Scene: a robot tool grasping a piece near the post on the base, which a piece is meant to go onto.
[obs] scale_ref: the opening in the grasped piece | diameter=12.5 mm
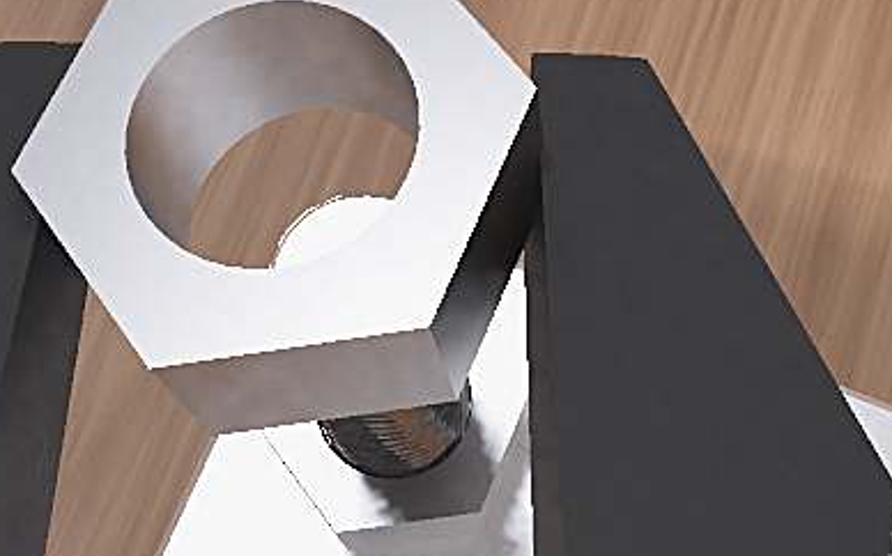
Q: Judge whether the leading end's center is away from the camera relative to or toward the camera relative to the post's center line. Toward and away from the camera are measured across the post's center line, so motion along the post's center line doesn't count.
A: toward
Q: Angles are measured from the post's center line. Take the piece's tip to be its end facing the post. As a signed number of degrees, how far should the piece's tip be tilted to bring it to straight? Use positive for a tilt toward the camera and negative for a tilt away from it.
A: -5°
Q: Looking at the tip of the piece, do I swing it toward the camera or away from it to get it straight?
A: Away
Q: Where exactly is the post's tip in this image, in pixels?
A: [362, 280]
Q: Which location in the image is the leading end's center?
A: [317, 225]
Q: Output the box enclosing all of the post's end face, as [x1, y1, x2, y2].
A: [268, 192, 457, 373]
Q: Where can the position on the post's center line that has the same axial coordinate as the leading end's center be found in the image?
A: [328, 147]
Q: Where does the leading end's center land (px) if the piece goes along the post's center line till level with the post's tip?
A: [354, 344]
